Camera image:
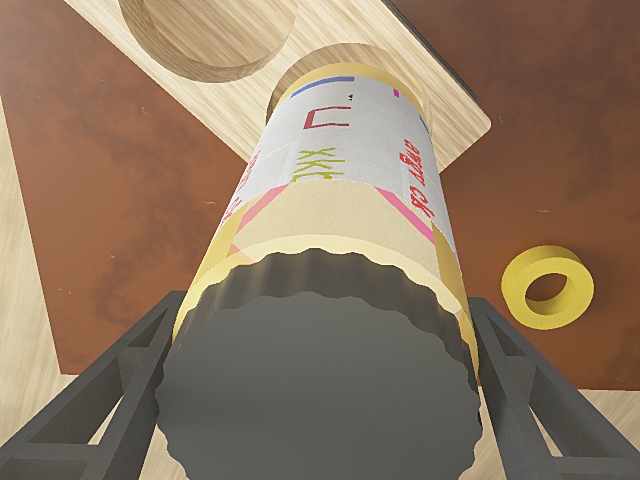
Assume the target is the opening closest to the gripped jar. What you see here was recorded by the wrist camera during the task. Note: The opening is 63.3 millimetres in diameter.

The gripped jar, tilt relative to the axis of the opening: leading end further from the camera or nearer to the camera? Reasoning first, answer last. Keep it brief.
If it were straight, the gripped jar would be seen about 18° from end-on
It's seen about 20° from end-on
Its rear end leans 20 - 18 = 2° further from the camera, so its leading end points nearer to the camera
So: Nearer
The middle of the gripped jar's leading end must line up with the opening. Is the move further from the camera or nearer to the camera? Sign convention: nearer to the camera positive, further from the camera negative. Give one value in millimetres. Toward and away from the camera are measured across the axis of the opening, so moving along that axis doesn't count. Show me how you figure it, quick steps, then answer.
Leading end at [348, 141], opening at [348, 129]
Gap along the axis ≈ 25.9 mm
Pushed straight in, it lands at [346, 119]
Its miss has a component of 9.3 px nearer to the camera
Scale that way ≈ 2.58 px/mm
Offset = 9.3 / 2.58 = 3.6 mm
So: -3.6
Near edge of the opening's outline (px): [343, 43]
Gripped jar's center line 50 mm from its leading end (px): [340, 205]
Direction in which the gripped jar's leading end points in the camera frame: [0.08, -0.48, 0.87]
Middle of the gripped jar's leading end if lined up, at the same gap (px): [350, 151]
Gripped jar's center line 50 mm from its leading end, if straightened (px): [351, 199]
